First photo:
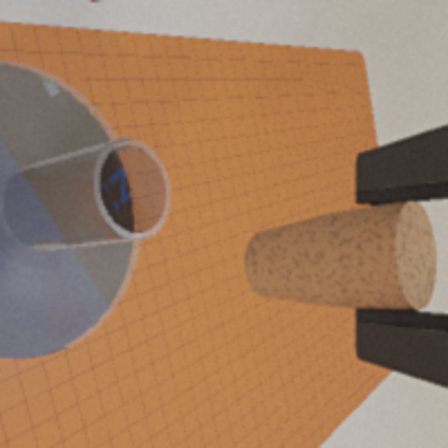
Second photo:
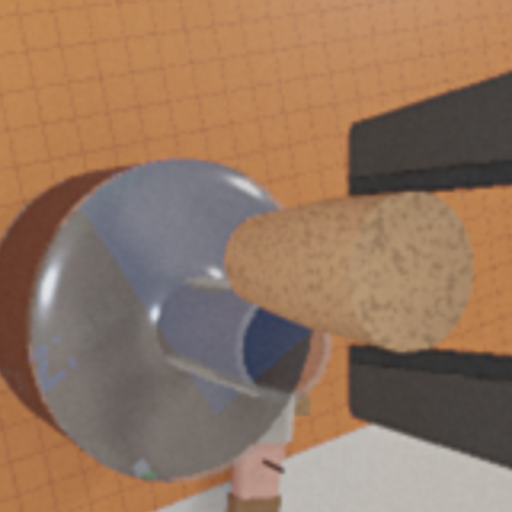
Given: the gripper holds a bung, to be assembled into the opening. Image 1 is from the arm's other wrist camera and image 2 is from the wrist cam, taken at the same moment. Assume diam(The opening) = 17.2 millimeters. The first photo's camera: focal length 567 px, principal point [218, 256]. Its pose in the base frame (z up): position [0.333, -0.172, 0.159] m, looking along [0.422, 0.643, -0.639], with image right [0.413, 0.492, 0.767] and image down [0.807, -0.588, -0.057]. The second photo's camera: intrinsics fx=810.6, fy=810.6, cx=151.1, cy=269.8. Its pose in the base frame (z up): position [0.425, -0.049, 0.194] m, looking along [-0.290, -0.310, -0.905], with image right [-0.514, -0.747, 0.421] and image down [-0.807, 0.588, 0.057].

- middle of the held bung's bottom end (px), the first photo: [264, 264]
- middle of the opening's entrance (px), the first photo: [134, 189]
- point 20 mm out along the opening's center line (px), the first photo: [213, 173]
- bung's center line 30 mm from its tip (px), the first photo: [417, 255]
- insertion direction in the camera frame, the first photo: [-0.77, 0.06, 0.64]
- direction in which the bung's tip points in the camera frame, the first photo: [-0.77, 0.06, 0.64]
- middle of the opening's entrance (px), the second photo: [285, 345]
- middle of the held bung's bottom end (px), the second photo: [263, 259]
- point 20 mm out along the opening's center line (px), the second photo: [360, 364]
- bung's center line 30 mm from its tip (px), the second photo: [413, 272]
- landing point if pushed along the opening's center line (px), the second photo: [203, 254]
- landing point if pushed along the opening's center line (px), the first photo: [195, 268]
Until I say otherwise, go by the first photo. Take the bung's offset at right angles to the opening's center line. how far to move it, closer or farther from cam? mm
closer, 14.5 mm
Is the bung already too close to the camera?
No
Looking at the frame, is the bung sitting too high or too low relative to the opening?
Too low
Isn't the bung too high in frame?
No
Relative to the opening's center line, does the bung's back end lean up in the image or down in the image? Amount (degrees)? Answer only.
0°
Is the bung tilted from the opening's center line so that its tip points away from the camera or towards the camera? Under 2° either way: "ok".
ok
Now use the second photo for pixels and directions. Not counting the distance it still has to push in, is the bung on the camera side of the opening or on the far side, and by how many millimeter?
On the camera side, 18.9 mm.
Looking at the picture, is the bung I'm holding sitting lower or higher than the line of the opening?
higher
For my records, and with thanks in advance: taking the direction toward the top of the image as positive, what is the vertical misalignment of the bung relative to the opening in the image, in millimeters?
+12.7 mm
